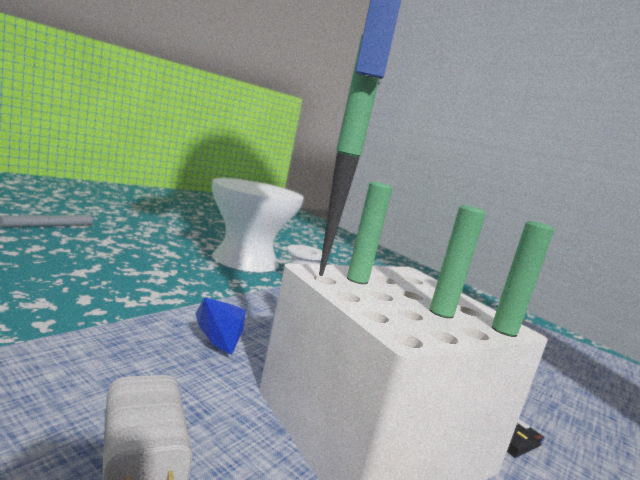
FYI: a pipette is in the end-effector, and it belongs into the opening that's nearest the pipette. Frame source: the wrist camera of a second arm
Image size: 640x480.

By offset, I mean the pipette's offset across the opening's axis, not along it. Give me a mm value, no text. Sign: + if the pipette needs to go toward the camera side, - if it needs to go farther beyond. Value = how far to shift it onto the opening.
-3.5
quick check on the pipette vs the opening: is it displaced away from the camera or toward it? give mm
toward the camera, 3.5 mm
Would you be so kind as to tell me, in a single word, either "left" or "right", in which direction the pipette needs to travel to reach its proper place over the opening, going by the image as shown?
right
